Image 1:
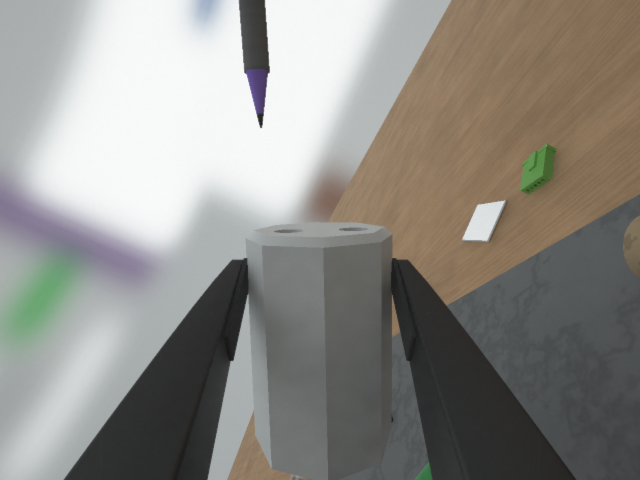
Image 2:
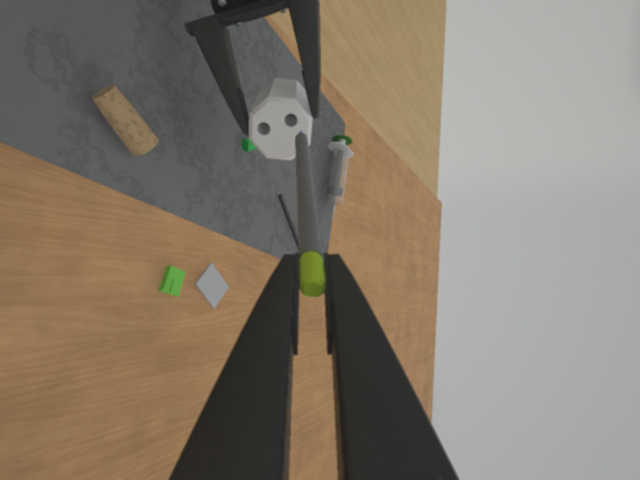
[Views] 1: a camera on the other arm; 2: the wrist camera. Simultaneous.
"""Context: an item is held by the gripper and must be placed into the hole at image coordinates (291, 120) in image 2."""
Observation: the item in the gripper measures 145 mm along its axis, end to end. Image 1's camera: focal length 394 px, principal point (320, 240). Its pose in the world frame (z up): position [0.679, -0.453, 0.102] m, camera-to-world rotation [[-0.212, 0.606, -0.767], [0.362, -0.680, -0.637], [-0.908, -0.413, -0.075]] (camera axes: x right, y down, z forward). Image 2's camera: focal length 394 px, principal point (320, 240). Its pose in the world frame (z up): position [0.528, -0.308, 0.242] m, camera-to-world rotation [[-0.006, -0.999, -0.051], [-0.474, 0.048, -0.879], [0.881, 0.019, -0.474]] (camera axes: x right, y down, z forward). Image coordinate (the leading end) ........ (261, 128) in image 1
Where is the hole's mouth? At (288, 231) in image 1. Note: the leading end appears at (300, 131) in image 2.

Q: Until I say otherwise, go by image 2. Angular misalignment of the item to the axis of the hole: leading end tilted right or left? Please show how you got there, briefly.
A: Leading end at (300, 131)
50 mm back along its center line: (303, 162)
If it were straight, that would be at (299, 162)
The difference has a component of 3.5 px right
At about 2.11 px/mm, that's 3.5 / 2.11 = 1.7 mm
Its rear end leans asin(1.7 / 50) = 2° that way, so its leading end points left
Final answer: left

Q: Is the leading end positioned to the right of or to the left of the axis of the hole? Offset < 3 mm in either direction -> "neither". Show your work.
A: Leading end at (300, 131), hole at (291, 120)
Gap along the axis ≈ 28.9 mm
Pushed straight in, it lands at (301, 117)
Its miss has a component of 10.0 px right
Scale that way ≈ 1.56 px/mm
Offset = 10.0 / 1.56 = 6.4 mm
Final answer: right

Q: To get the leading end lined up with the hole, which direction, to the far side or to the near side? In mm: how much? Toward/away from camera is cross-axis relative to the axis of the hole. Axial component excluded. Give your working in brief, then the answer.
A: Image 2: leading end at (300, 131), hole at (291, 120)
Image 1: leading end at (261, 128), hole at (288, 231)
Let g be the gap along the axis, d the offset away from image 2's camera, and s the offset to the right in image 2
s ≈ 6.4 mm
In image 2 it looks 5.2 mm out along the axis: 0.26 g + 0.96 d - 0.04 s = 5.2
In image 1 it looks 28.8 mm out along the axis: 0.99 g + 0.11 d + 0.05 s = 28.8
Solving: g = 29.0 mm, d = -2.2 mm
Final answer: 2.2 mm to the far side
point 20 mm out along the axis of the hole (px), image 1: (286, 160)
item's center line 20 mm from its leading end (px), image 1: (255, 52)
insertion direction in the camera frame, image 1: [0.02, 0.99, 0.14]
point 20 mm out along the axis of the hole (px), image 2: (289, 129)
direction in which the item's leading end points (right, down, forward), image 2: [-0.06, -0.53, 0.85]
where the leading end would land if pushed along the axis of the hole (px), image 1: (265, 231)
